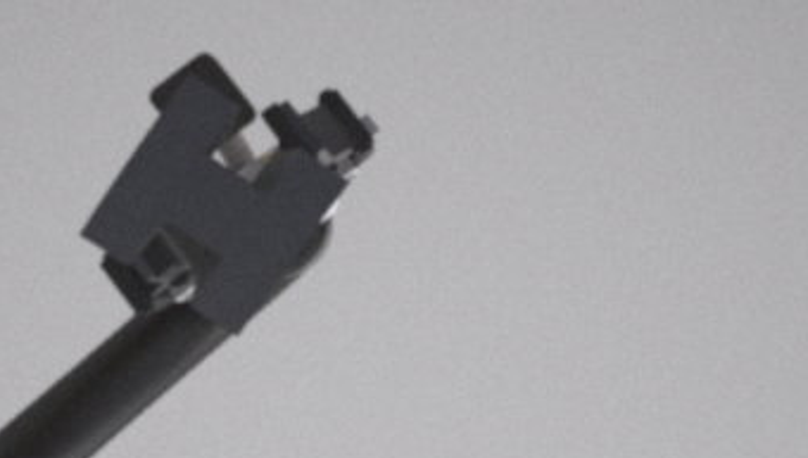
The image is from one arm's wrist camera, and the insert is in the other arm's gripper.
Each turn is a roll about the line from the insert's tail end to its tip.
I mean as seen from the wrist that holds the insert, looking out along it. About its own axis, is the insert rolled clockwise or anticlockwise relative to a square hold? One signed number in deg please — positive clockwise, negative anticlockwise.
+18
